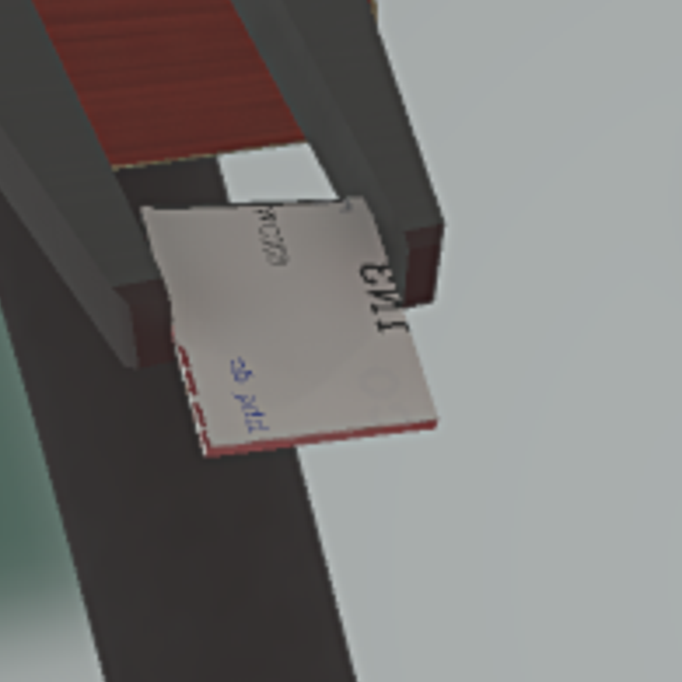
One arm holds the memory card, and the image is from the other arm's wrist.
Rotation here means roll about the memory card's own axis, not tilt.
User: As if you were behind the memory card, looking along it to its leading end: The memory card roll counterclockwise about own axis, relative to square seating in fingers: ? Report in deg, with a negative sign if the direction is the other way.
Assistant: 2
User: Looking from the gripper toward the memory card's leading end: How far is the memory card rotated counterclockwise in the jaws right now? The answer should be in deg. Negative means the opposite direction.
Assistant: 2
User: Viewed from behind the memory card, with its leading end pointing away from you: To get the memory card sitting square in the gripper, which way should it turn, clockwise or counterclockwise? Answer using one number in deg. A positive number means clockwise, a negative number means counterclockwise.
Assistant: 2
